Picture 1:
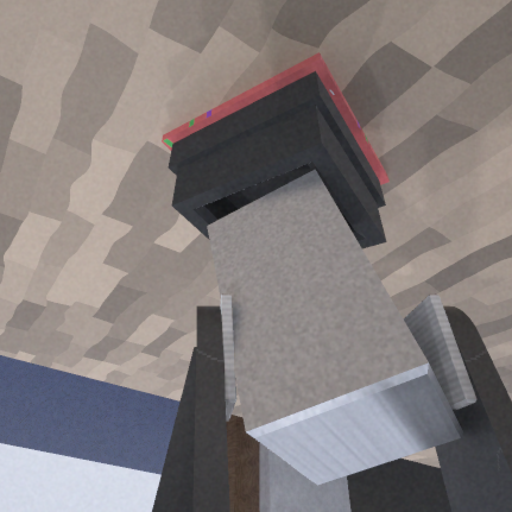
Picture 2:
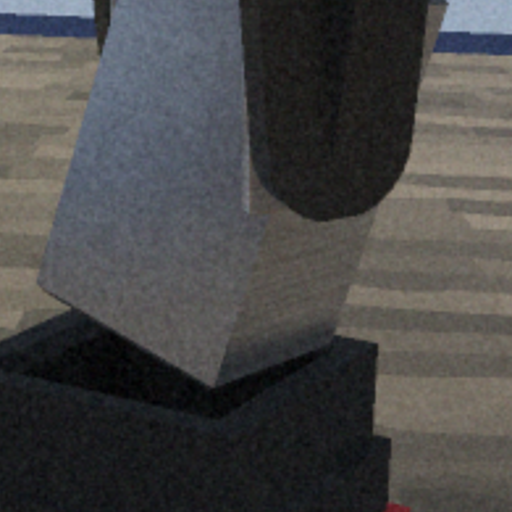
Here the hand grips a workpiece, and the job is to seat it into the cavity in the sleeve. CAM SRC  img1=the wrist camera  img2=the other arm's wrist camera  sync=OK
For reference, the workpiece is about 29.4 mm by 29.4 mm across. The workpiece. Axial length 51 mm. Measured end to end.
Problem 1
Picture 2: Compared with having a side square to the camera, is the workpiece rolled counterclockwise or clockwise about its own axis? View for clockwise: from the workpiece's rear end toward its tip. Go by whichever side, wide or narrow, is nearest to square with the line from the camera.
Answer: clockwise
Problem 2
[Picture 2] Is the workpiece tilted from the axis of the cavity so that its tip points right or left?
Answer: left
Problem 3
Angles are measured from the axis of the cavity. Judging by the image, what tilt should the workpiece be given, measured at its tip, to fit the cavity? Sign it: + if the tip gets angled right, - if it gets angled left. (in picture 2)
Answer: 14.6°
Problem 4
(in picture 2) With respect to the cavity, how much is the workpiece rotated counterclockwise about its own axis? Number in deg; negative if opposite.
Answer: -5.0
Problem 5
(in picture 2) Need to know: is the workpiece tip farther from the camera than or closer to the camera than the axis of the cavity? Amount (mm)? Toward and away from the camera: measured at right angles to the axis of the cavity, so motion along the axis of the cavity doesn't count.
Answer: 1 mm farther
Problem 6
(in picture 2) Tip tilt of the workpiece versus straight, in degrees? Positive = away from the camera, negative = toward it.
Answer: +5.6°
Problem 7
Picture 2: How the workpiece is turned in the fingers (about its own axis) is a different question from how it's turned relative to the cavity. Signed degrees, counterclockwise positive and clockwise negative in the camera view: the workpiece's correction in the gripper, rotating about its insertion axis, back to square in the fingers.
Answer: -31.3°
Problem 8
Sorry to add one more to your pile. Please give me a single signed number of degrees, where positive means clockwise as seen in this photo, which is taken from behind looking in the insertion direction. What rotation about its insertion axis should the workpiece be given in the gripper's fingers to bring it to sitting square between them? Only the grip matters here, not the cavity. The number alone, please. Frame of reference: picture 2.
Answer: 31.3
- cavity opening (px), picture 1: [280, 224]
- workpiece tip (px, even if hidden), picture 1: [282, 232]
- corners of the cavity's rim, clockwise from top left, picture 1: [203, 211], [308, 170], [356, 237], [259, 265]
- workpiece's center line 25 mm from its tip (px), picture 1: [313, 310]
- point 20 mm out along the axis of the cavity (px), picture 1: [284, 289]
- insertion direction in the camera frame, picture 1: [0.09, -0.74, 0.67]
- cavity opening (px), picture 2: [165, 355]
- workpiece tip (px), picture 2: [184, 320]
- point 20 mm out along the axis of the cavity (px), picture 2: [170, 209]
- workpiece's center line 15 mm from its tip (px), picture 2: [216, 218]
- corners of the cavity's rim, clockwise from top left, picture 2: [6, 364], [127, 307], [318, 346], [211, 412]
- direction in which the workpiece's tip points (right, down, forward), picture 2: [-0.28, 0.91, 0.31]
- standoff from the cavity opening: 5 mm
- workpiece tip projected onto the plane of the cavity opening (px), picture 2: [182, 353]
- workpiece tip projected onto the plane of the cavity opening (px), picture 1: [282, 218]
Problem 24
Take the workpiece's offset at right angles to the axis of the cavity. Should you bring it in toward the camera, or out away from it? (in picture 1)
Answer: Out away from it
